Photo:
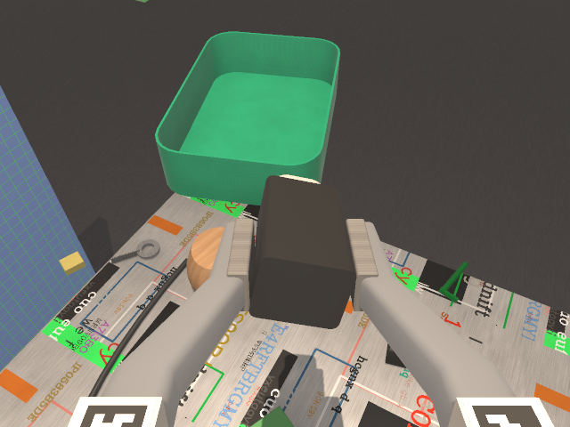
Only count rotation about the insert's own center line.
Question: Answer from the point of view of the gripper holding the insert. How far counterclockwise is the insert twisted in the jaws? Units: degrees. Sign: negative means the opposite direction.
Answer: -12.1

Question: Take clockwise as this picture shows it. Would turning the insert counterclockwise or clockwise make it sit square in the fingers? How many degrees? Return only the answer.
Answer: 12.1° counterclockwise

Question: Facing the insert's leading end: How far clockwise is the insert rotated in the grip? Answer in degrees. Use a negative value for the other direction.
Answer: -12.1

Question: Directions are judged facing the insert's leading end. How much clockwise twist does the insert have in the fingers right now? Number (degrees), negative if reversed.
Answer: -12.1
